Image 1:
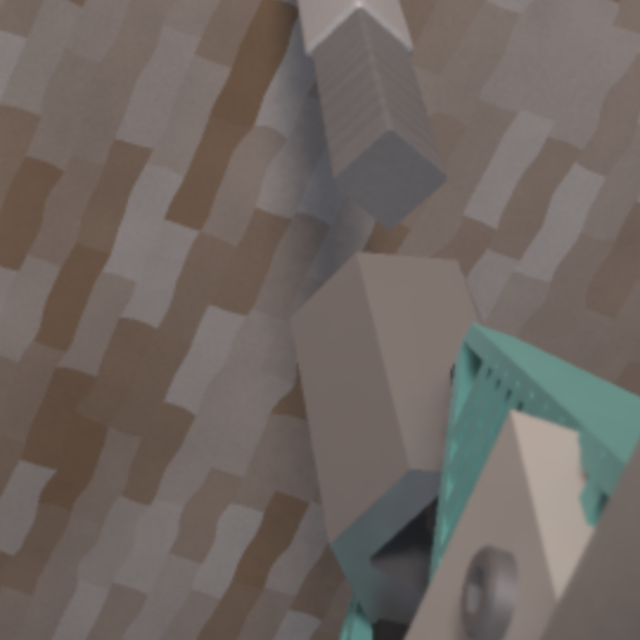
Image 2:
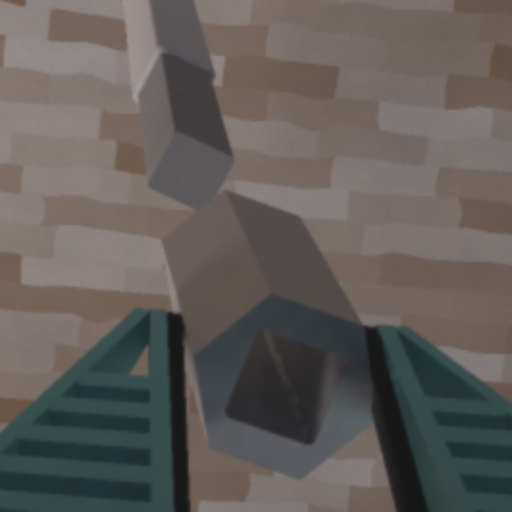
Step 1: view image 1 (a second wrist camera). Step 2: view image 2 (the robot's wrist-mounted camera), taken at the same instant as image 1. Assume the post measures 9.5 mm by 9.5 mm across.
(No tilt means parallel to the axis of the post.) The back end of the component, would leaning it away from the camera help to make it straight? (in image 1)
No
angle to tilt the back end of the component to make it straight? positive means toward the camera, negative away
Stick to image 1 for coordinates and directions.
+5°
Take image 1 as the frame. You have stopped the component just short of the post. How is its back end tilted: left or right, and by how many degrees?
Right, 2°
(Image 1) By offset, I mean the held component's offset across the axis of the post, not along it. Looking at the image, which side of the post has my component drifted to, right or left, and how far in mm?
Left, 3.3 mm
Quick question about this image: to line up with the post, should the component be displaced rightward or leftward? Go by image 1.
It should be displaced rightward.
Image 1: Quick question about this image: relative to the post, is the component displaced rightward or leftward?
It's displaced leftward.
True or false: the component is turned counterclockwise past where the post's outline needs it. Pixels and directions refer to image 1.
True
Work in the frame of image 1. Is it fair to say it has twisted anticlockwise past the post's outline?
Yes
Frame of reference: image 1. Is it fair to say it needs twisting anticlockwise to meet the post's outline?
No
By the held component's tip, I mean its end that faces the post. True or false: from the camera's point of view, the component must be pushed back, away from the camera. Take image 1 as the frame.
False
